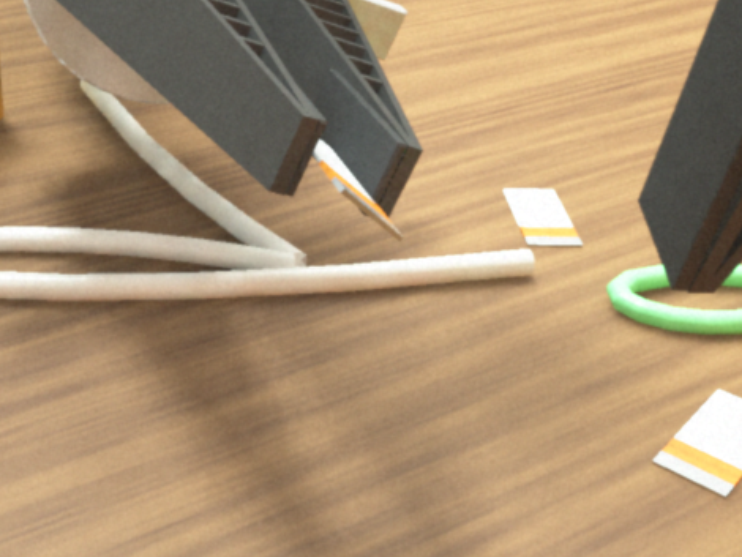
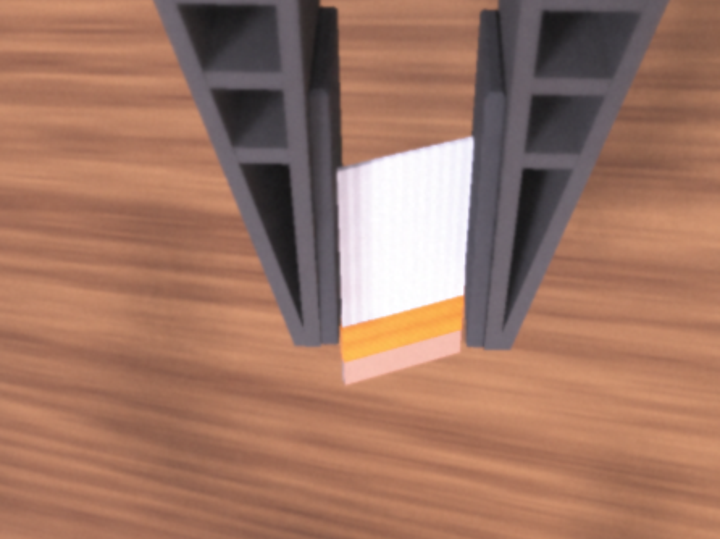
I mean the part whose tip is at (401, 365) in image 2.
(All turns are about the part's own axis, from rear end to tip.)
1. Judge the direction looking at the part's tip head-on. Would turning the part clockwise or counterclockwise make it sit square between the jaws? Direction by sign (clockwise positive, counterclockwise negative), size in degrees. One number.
-22
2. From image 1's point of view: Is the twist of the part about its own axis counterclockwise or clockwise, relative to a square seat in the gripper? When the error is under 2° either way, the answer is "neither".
Clockwise
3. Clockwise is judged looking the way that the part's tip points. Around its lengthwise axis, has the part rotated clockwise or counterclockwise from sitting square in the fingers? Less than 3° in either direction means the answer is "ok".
Counterclockwise
